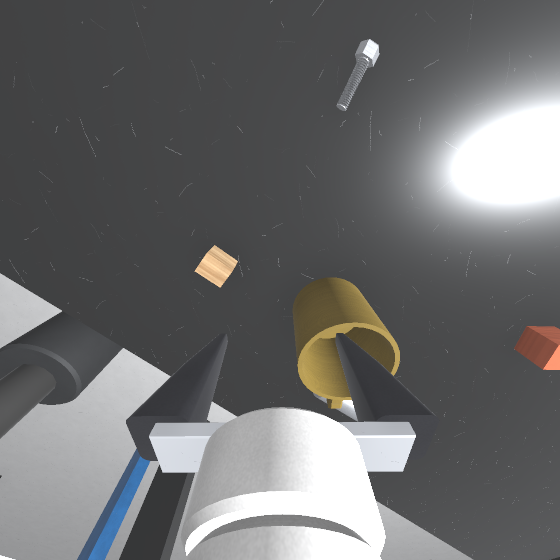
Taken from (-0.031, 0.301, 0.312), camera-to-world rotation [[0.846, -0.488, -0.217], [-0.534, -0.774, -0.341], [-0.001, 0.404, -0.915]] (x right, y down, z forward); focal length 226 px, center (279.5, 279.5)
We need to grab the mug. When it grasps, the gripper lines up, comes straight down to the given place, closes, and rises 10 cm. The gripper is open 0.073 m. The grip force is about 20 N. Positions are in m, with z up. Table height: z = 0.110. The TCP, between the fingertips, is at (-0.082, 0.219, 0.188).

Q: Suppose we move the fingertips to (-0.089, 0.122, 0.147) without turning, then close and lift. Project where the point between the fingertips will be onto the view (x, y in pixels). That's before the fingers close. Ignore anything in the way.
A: (327, 381)

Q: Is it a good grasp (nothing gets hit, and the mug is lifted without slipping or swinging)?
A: Yes.

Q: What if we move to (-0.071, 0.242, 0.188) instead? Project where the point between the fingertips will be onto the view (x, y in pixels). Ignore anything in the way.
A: (277, 304)

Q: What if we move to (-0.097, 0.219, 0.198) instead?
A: (262, 357)
